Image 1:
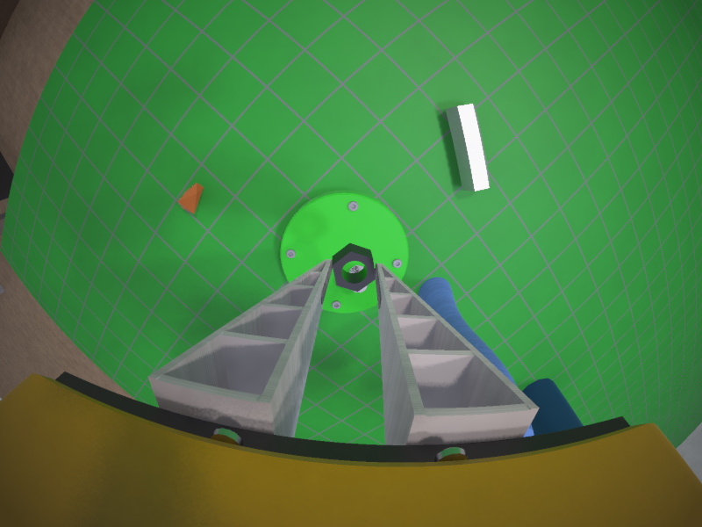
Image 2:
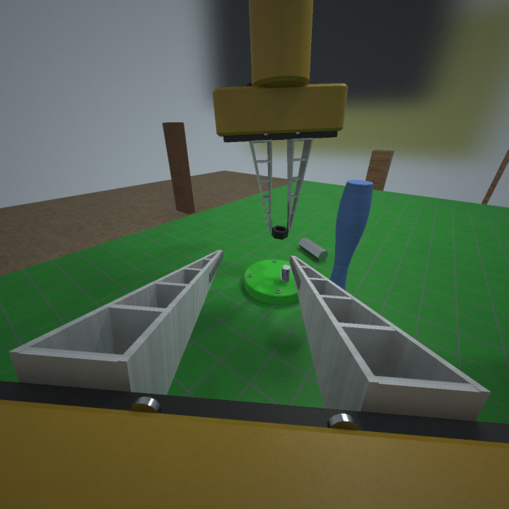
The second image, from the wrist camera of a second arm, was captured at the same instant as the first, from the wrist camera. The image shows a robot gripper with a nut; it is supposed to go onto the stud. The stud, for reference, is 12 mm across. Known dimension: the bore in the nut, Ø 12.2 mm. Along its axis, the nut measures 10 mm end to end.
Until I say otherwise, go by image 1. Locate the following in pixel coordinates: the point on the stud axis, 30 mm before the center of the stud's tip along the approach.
(360, 309)
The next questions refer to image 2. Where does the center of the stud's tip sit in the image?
(286, 267)
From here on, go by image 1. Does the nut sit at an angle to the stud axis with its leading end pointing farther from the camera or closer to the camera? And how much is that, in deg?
5° closer
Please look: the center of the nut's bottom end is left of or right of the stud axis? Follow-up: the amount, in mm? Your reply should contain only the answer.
2.5 mm left
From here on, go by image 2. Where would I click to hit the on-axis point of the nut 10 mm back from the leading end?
(280, 229)
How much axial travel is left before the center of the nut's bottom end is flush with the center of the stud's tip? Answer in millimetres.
31.7 mm
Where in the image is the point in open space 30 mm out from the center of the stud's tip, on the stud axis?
(288, 246)
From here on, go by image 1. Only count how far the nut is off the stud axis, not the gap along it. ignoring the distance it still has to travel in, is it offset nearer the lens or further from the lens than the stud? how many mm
nearer the lens, 28.3 mm
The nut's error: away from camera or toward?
Toward the camera.
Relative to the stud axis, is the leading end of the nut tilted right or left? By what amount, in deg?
3° left
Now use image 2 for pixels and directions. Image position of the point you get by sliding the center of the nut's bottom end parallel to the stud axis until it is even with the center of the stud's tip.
(277, 256)
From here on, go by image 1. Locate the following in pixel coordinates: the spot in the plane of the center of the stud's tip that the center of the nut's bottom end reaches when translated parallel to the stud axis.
(352, 242)
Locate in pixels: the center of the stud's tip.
(358, 284)
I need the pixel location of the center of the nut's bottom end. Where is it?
(353, 262)
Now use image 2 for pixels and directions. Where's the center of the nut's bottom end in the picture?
(279, 235)
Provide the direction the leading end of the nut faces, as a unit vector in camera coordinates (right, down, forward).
[-0.07, 0.83, 0.55]
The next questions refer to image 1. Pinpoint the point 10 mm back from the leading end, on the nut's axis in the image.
(354, 272)
